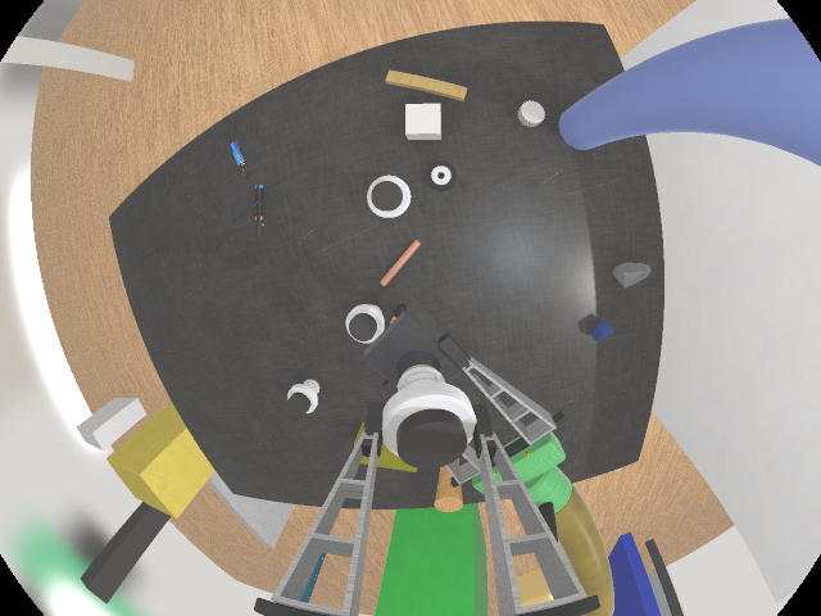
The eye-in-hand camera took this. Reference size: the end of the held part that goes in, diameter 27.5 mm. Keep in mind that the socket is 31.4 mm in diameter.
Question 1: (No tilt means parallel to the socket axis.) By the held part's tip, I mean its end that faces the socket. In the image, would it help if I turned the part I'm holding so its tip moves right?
Yes

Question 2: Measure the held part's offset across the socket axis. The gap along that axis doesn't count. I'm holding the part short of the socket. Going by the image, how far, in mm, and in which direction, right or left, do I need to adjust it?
2 mm, left

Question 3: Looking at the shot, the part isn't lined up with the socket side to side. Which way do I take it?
Left
